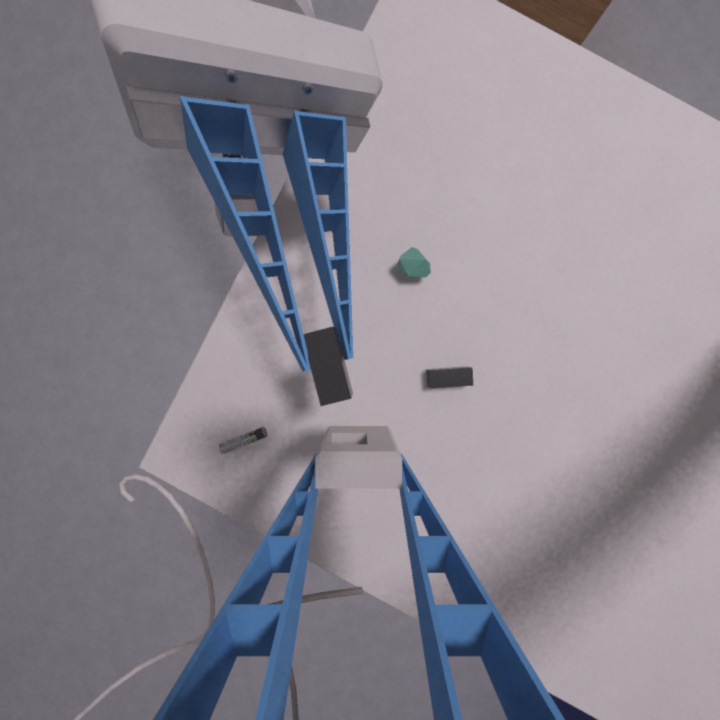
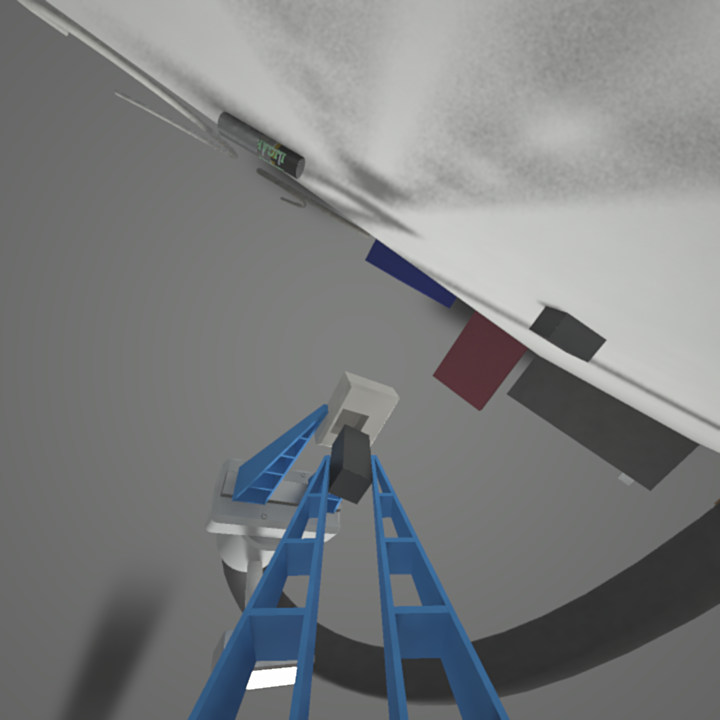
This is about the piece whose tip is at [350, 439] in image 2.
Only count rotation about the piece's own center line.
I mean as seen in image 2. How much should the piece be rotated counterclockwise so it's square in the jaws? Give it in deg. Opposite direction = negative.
+28

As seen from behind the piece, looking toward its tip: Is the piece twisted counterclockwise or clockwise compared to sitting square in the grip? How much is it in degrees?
clockwise, 28°

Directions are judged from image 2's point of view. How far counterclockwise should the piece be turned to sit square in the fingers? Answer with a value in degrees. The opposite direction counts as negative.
+28

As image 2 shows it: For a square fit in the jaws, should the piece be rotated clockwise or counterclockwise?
counterclockwise
